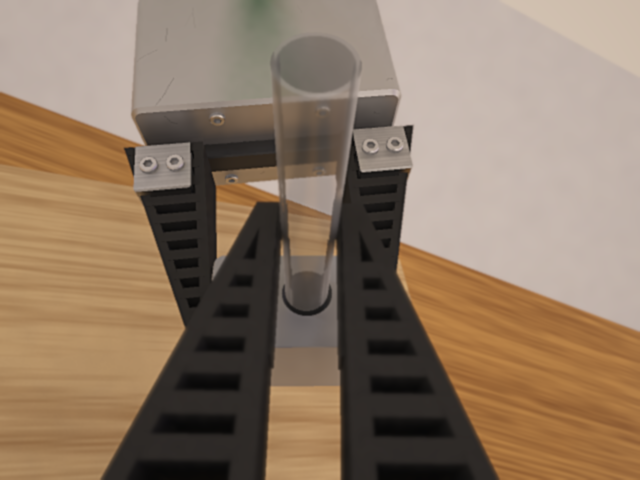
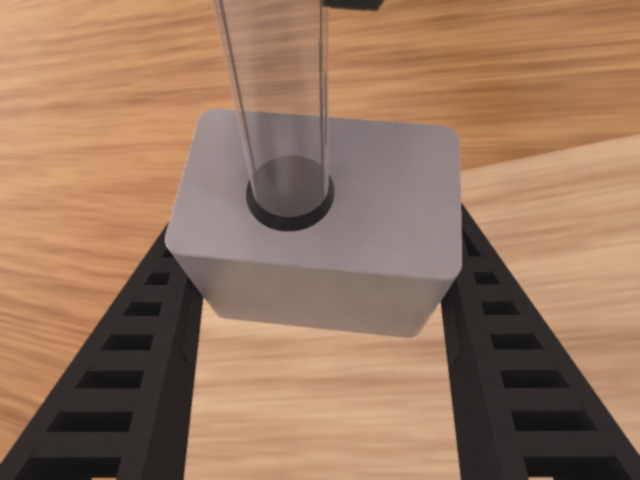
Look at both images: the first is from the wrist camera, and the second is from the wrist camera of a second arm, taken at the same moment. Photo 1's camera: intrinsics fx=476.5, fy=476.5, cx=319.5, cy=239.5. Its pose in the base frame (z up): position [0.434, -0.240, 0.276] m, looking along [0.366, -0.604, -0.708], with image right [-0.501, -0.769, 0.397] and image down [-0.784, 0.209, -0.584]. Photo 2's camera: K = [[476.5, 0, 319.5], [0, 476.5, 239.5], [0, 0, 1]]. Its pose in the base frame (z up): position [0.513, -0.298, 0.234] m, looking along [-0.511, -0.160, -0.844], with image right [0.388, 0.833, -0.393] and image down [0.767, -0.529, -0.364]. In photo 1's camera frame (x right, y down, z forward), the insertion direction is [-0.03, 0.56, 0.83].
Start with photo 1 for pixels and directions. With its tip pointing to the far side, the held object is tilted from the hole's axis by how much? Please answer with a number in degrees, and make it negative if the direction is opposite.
6
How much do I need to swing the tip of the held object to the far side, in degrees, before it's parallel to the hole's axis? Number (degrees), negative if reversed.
-6
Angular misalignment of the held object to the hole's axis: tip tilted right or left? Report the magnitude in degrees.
0°
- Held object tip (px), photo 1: (306, 290)
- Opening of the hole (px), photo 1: (307, 292)
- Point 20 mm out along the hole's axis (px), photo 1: (307, 251)
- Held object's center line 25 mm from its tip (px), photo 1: (308, 246)
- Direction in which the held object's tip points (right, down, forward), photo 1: [-0.04, 0.46, 0.88]
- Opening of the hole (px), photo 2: (290, 192)
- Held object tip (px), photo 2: (290, 185)
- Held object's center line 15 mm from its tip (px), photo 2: (282, 106)
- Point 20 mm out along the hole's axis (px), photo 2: (276, 96)
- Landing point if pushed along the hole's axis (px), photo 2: (291, 191)
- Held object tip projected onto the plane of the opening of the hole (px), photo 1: (306, 293)
